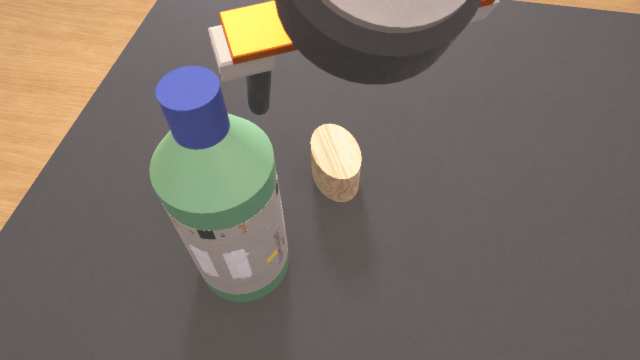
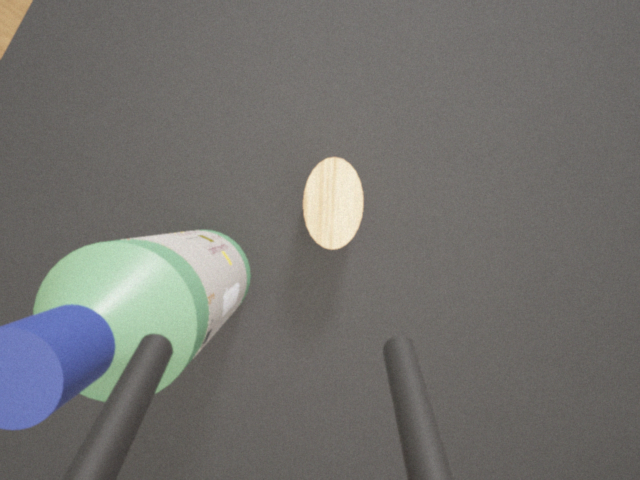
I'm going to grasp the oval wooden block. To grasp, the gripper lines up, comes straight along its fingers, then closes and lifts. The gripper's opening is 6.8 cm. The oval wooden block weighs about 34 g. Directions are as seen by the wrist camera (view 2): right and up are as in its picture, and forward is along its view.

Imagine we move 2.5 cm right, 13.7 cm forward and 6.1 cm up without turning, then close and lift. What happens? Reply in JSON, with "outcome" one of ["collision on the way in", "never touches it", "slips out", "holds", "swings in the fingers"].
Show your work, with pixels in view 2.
Open fingertips: (286, 200) and (386, 201)
Their height above the table: 1.3 cm
Way in: clear.
The fingers overlap it by 2.5 cm from their tips.
Width at the pads: 3.7 cm
Once gripped, the pads press on it head-on.
Weight: about 34 g
Center of mass: (332, 204)
The pads can hold that.
Answer: {"outcome": "holds"}
